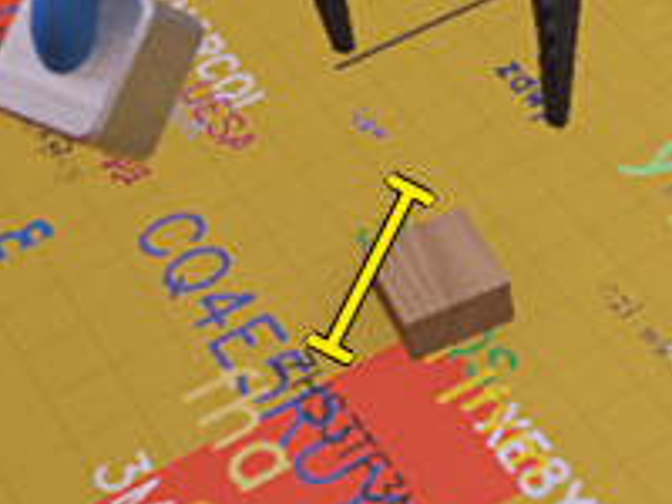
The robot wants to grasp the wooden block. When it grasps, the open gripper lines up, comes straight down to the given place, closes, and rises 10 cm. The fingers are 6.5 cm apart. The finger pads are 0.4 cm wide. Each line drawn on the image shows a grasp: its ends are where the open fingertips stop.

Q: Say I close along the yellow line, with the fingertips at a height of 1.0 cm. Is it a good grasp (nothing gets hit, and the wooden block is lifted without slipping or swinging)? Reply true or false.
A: false
